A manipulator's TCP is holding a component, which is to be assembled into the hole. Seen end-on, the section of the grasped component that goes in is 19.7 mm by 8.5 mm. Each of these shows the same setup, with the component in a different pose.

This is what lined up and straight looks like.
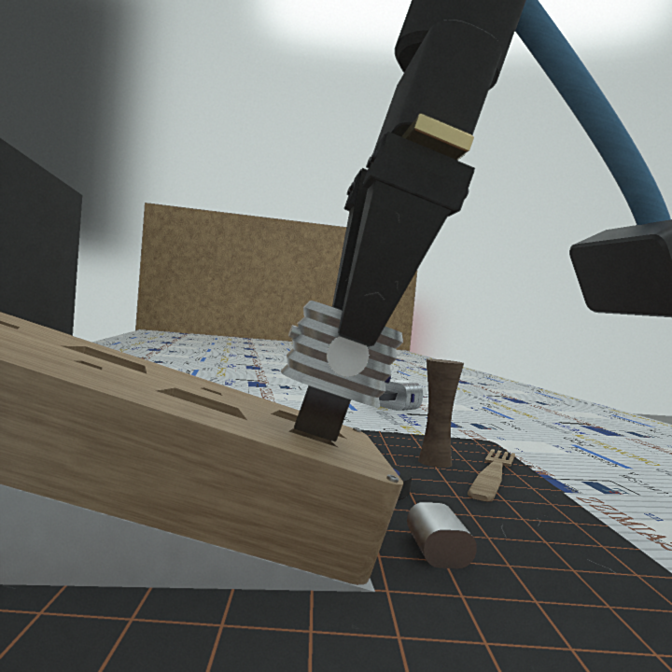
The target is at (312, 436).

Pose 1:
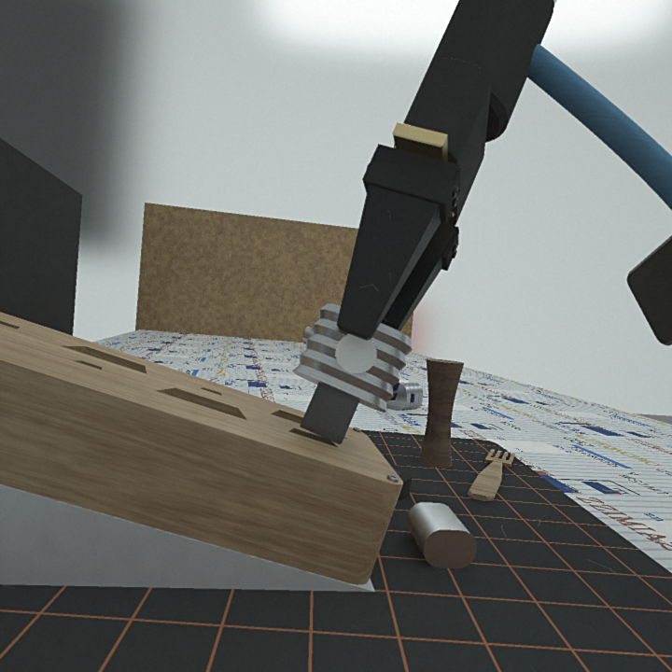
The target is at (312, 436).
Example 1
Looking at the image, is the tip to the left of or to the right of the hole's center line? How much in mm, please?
2.9 mm right
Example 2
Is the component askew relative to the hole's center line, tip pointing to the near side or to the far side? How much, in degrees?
10° to the near side
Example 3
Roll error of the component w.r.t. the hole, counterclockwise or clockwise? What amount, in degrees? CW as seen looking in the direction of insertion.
10° clockwise
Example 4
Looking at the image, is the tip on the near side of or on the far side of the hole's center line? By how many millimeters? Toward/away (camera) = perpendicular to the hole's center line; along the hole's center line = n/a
0.7 mm to the far side
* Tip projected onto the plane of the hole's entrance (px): (319, 438)
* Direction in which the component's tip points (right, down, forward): [-0.40, 0.90, -0.16]

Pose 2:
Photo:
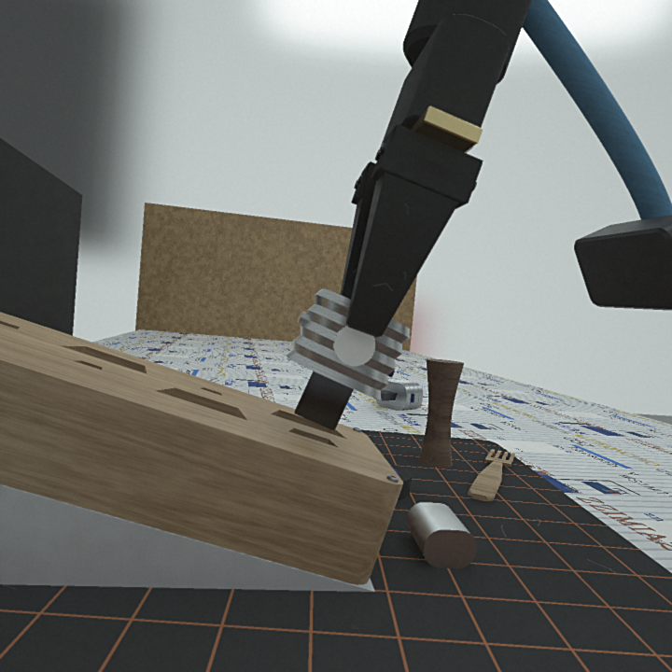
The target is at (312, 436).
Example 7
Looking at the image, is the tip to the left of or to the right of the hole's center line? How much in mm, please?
2.2 mm left
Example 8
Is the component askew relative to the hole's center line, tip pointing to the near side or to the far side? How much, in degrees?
1° to the near side
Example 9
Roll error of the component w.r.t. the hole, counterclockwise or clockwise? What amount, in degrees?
0°
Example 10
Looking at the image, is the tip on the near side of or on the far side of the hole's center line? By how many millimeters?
2.0 mm to the far side
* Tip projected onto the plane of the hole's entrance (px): (308, 434)
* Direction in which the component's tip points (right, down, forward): [-0.42, 0.91, 0.00]

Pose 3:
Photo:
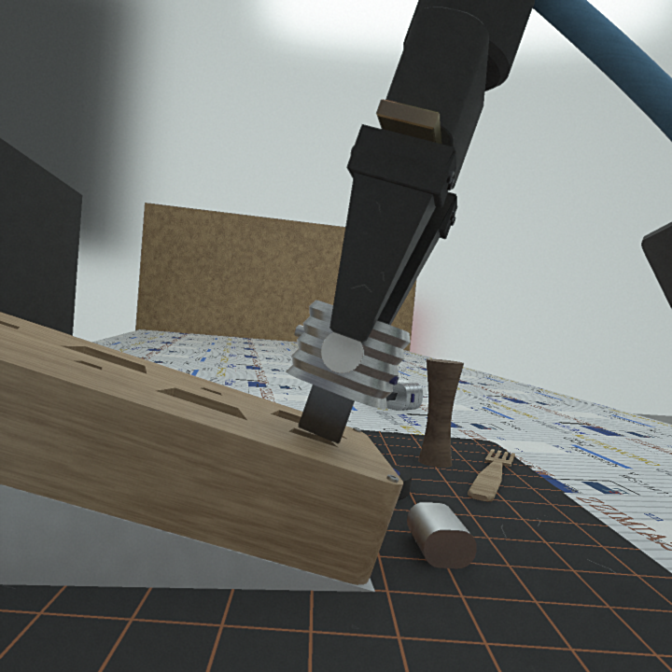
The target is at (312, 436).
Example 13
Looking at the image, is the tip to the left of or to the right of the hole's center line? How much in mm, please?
3.0 mm right
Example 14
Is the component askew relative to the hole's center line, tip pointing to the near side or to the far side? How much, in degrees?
1° to the far side
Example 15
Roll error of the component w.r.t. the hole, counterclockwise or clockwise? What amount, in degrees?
22° clockwise
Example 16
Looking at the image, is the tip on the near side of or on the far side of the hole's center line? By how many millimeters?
2.6 mm to the near side
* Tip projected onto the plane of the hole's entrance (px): (318, 440)
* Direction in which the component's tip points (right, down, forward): [-0.34, 0.94, 0.02]

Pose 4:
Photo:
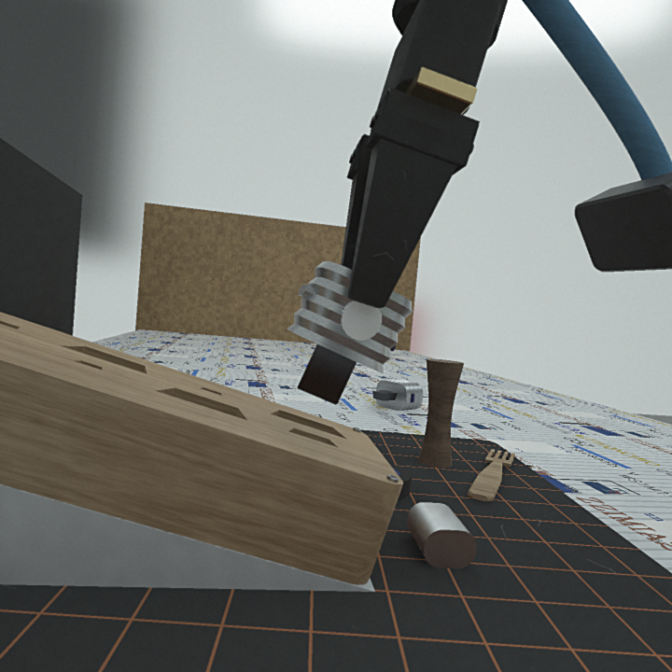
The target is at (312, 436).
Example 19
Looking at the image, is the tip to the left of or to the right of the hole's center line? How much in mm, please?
5.2 mm left
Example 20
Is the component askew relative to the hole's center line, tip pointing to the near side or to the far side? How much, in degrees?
1° to the near side
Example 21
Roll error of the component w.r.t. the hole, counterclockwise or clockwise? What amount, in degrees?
8° counterclockwise
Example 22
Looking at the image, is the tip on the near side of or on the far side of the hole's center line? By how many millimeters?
0.7 mm to the near side
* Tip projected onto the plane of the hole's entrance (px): (301, 432)
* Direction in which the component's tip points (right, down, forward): [-0.42, 0.91, -0.01]

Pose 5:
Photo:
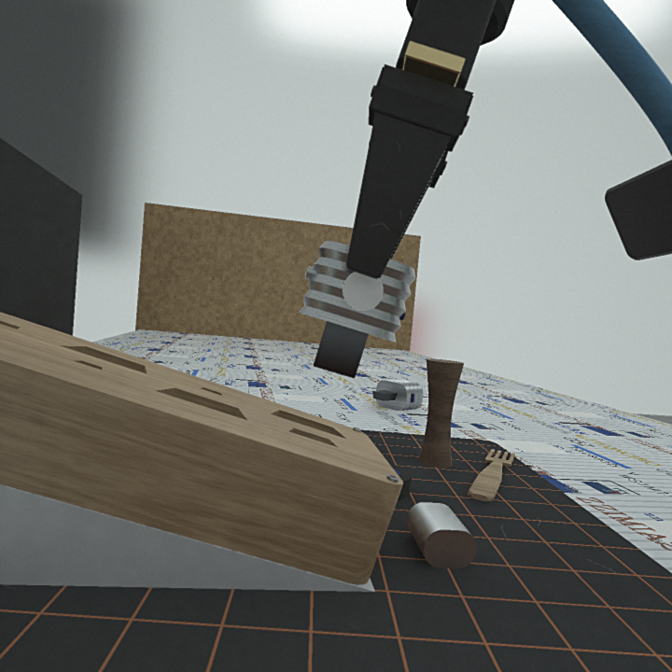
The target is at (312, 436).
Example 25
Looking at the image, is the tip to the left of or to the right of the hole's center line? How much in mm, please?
1.2 mm left
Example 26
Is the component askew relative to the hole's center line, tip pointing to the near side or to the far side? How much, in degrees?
0°
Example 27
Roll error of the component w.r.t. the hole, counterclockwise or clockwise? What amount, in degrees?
1° clockwise
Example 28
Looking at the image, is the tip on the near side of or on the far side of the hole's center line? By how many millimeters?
7.8 mm to the far side
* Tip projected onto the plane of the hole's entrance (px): (311, 432)
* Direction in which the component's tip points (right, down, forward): [-0.29, 0.96, 0.01]

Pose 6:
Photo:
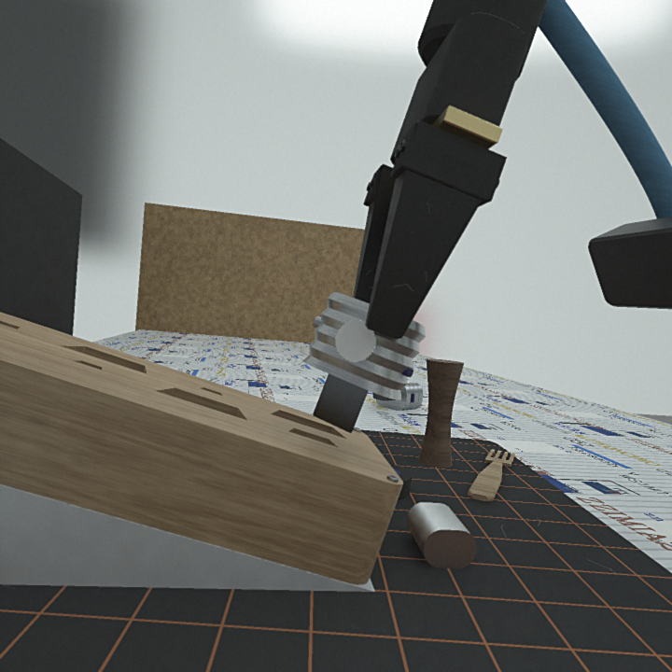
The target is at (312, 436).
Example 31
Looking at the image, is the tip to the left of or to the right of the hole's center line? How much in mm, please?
7.3 mm right
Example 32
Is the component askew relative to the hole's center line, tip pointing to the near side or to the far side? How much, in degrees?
0°
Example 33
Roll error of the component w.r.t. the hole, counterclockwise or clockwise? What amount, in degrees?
29° clockwise
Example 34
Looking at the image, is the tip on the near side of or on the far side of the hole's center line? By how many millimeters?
1.8 mm to the far side
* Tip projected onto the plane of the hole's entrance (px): (328, 441)
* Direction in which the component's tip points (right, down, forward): [-0.36, 0.93, 0.02]

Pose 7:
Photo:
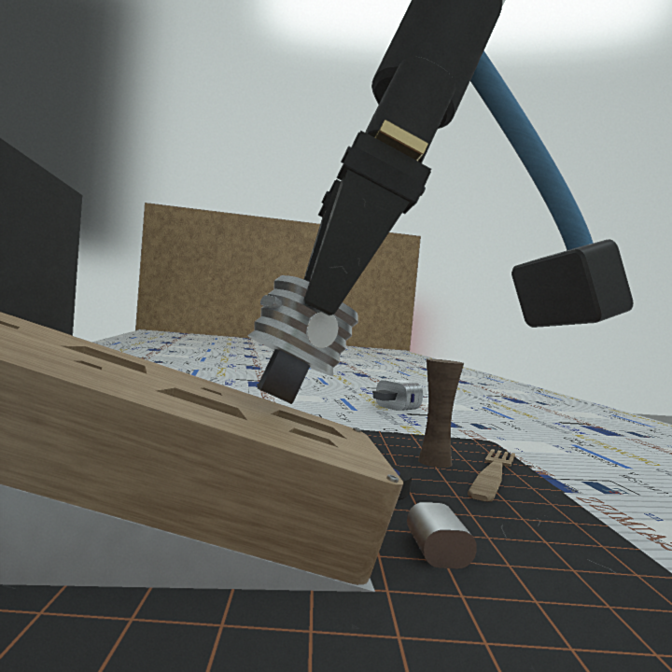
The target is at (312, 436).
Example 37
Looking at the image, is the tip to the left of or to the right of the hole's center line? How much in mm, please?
23.6 mm left
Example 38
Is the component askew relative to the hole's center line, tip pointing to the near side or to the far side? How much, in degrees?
8° to the near side
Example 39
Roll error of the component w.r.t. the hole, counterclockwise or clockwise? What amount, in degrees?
28° counterclockwise
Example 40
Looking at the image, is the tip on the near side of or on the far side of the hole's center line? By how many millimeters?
24.0 mm to the far side
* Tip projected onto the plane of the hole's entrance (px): (267, 410)
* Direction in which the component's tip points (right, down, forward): [-0.41, 0.90, -0.14]
